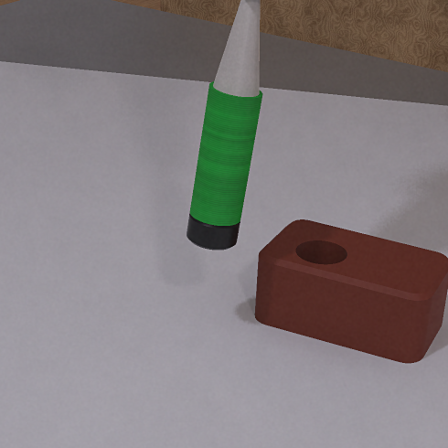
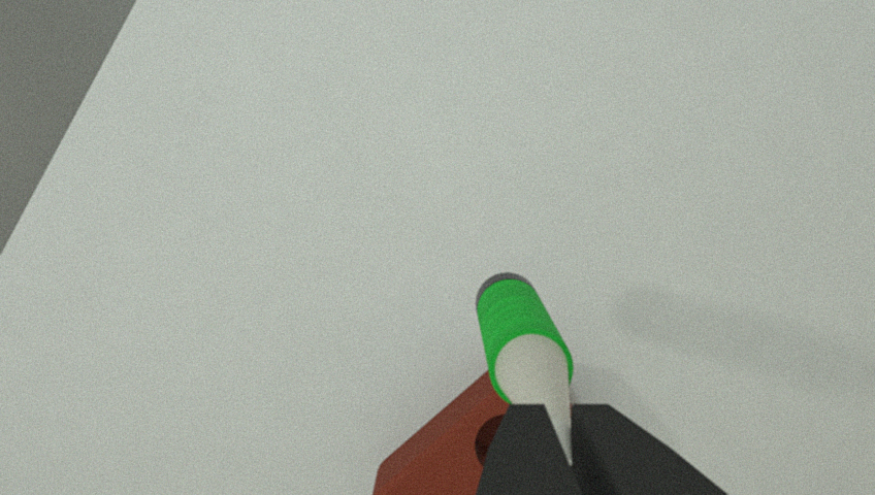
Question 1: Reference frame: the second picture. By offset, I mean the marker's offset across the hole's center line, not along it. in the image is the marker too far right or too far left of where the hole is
too far left
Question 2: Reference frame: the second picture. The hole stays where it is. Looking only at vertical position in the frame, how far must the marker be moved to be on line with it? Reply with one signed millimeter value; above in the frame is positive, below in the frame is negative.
-44.2 mm
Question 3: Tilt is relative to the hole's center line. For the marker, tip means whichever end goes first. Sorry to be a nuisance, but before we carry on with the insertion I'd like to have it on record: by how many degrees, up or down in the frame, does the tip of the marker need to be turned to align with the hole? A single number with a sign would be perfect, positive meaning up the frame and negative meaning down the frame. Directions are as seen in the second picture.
-7.0°
